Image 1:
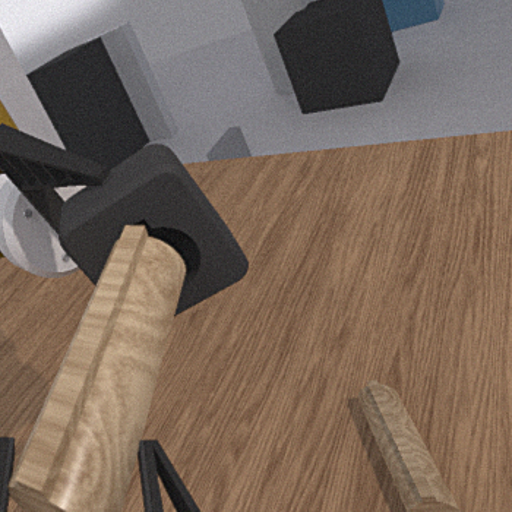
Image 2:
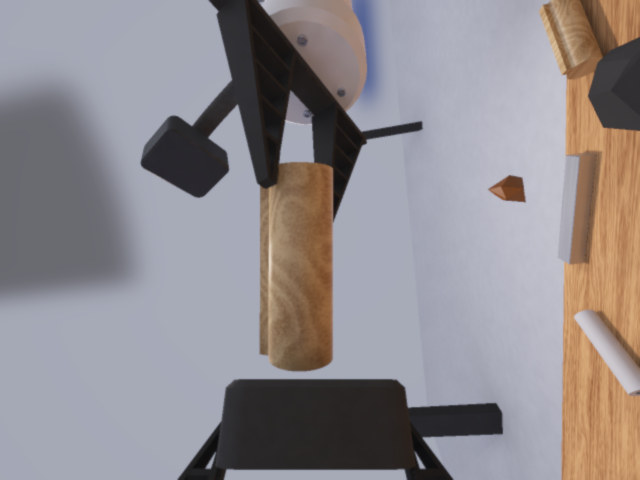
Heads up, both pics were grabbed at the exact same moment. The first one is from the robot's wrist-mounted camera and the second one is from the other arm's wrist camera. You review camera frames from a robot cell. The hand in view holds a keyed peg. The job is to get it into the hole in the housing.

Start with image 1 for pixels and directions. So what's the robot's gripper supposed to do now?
Swing the keyed peg's back end 26 degrees right and 11 degrees to the near side, pivoting on its tip. Roll it 20 degrees counterclockwise, as seen from its back end. Shift the keyed peg 4.5 mm right and 7.7 mm to the far side. Then guide it straight in.
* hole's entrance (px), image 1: (160, 261)
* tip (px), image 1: (147, 261)
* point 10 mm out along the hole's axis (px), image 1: (165, 278)
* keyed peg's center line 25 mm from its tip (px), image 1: (126, 323)
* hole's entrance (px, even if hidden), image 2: (322, 382)
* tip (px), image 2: (300, 357)
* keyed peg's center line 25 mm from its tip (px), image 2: (300, 295)
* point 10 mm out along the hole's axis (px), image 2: (322, 354)
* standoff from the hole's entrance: 9.0 mm
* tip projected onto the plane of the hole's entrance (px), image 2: (300, 381)
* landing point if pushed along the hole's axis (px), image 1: (144, 247)
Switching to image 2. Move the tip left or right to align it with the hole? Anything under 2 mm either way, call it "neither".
right
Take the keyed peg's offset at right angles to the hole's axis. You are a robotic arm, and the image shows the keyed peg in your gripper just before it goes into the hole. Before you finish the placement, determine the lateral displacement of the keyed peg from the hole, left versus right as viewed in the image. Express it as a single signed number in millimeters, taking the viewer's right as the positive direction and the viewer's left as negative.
-8.8 mm
